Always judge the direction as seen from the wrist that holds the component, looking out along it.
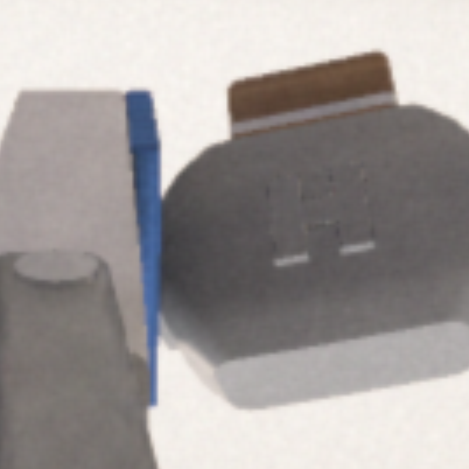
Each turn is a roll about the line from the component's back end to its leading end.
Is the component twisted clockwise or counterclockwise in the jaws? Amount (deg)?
18° counterclockwise

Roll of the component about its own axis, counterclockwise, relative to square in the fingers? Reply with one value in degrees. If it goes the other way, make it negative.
+18
